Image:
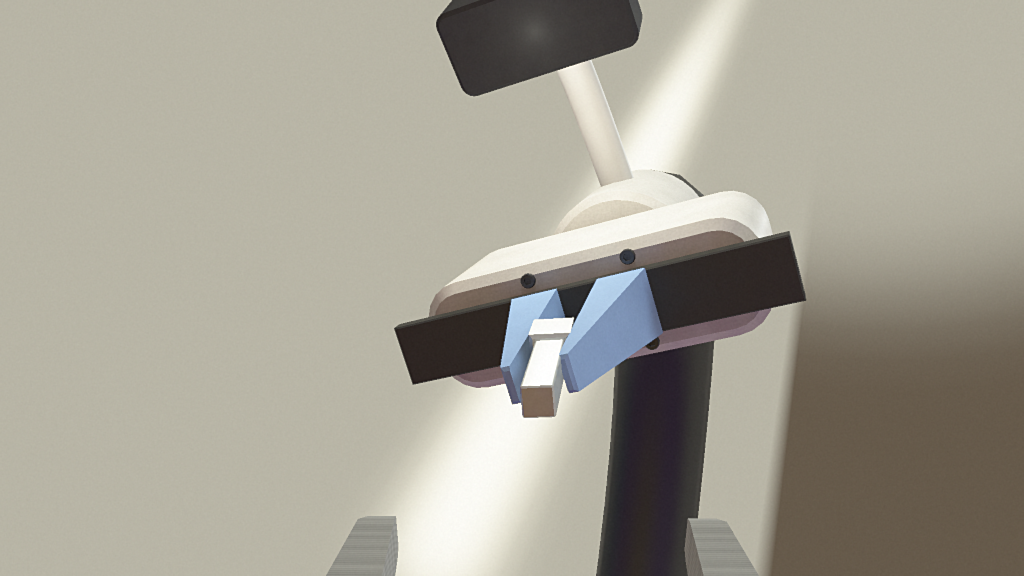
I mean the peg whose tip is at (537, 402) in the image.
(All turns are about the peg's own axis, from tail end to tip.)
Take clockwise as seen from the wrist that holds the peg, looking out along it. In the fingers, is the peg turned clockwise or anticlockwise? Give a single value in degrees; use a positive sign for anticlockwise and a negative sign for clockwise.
12
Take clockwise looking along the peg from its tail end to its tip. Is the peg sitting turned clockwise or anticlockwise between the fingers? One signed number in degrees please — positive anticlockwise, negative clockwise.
12
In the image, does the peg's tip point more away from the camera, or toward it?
toward
